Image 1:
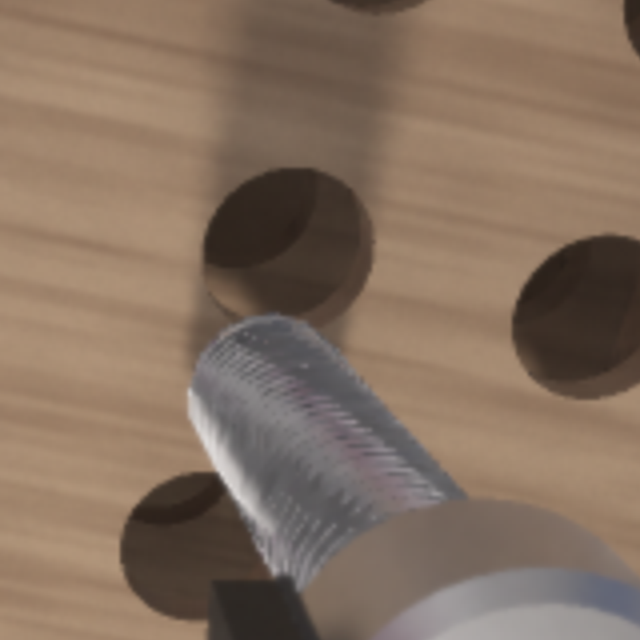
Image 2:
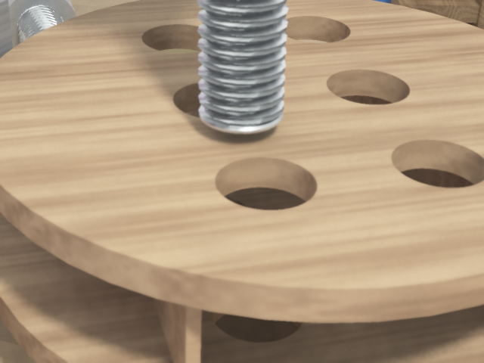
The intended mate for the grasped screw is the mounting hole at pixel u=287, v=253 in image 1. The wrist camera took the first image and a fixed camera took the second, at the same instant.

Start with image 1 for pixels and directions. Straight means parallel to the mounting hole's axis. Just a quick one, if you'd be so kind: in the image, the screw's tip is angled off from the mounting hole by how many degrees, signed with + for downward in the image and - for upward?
+3°

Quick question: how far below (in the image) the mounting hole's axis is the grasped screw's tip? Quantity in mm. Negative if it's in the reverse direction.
16.6

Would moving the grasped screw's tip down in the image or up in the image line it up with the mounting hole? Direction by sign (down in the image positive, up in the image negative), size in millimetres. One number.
-16.6
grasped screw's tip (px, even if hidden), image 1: (265, 389)
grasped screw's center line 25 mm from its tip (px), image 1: (305, 447)
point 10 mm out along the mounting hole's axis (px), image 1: (304, 273)
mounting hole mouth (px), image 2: (216, 99)
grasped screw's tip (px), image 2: (241, 116)
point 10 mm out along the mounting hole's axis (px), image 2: (217, 62)
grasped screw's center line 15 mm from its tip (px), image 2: (242, 55)
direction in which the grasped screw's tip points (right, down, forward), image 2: [-0.02, 0.88, 0.48]
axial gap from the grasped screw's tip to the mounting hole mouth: 3.5 mm
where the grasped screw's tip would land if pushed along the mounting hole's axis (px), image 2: (240, 130)
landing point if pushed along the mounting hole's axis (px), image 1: (260, 381)

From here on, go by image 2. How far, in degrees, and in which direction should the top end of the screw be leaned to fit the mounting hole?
2° to the right
